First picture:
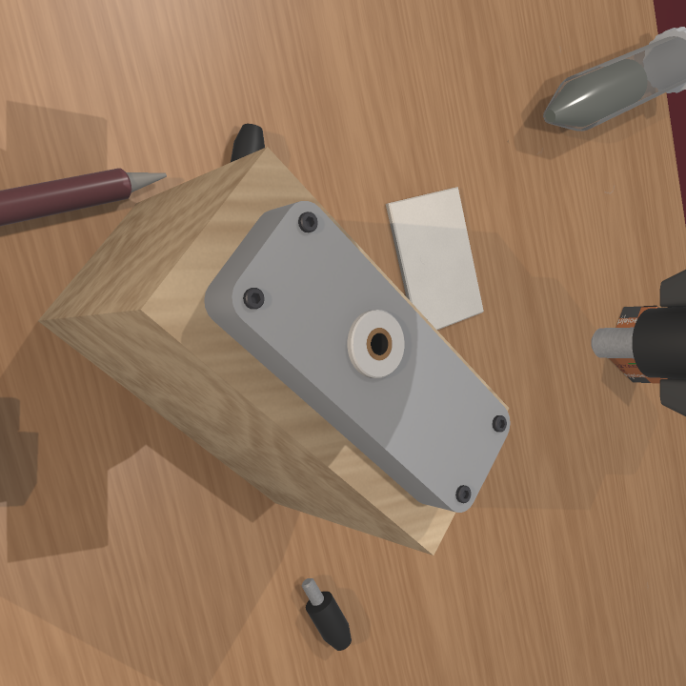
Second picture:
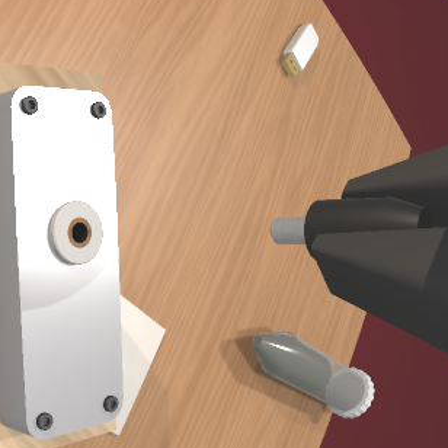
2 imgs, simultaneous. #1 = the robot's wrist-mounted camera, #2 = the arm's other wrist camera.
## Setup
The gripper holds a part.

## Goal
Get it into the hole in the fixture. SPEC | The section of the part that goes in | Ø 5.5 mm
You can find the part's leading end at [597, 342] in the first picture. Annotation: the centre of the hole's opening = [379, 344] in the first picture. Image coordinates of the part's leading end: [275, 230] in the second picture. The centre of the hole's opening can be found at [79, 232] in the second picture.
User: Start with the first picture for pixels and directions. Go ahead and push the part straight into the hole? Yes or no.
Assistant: Yes. It's lined up and straight, so push it straight in.
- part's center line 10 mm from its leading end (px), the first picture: [646, 342]
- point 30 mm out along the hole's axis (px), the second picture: [158, 231]
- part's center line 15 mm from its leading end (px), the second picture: [337, 230]
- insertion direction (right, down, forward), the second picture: [-0.59, 0.00, 0.81]
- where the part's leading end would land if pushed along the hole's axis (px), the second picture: [79, 232]
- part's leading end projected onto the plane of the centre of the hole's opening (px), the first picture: [379, 344]
